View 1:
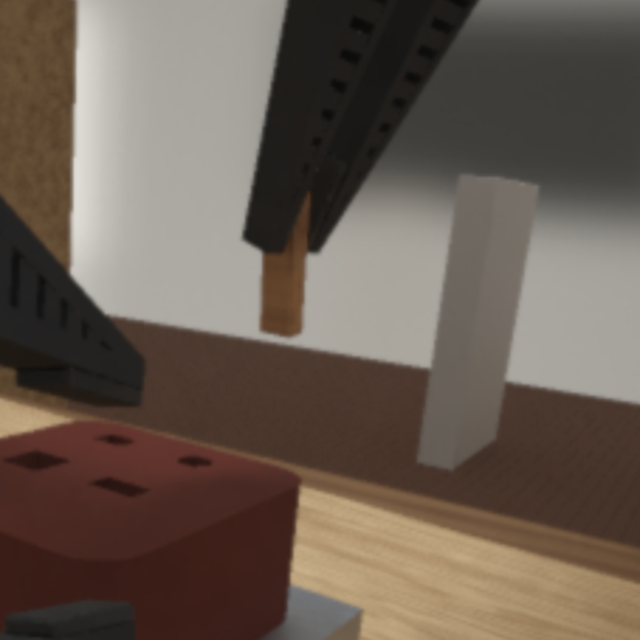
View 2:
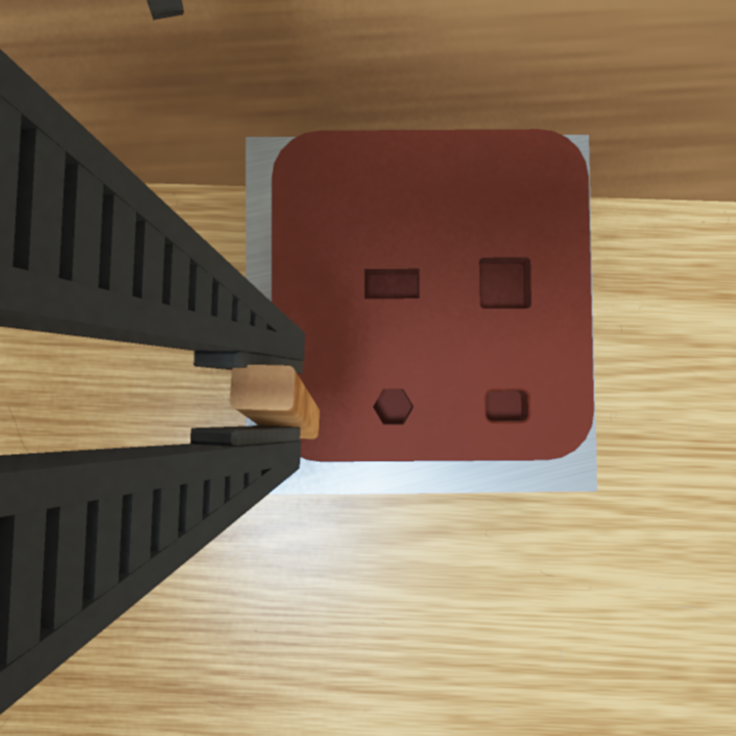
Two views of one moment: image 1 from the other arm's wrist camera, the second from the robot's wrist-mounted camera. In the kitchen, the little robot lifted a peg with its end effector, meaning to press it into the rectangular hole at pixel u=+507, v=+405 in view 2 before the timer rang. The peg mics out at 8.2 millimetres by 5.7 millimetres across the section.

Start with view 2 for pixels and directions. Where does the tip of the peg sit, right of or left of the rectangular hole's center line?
left

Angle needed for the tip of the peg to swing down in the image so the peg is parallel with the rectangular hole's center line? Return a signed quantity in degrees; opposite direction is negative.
-8.5

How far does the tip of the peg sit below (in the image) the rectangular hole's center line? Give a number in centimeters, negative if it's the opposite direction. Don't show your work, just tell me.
0.3

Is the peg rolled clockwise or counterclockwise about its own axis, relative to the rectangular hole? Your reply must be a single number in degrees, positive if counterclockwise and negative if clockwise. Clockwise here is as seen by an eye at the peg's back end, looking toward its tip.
-2.3

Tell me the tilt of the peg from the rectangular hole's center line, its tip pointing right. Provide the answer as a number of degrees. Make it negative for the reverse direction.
1.9

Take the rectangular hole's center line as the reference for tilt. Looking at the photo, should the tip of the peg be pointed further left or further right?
It should be pointed further left.
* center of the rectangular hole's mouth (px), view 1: [114, 439]
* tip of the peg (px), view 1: [280, 331]
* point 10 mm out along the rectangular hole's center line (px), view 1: [116, 400]
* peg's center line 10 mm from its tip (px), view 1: [282, 286]
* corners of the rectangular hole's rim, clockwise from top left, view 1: [91, 437], [110, 432], [137, 440], [120, 445]
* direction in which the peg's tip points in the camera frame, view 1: [-0.01, 0.91, 0.42]
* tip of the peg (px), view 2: [295, 422]
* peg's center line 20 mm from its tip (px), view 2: [279, 405]
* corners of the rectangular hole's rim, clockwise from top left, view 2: [486, 390], [528, 390], [529, 421], [486, 421]
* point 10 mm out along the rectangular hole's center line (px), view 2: [516, 406]
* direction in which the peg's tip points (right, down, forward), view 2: [0.03, 0.20, 0.98]
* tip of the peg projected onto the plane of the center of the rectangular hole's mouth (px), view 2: [308, 418]
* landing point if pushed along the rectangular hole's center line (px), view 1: [266, 477]

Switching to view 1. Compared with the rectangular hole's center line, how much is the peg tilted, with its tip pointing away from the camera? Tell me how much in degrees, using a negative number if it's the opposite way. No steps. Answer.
8.0
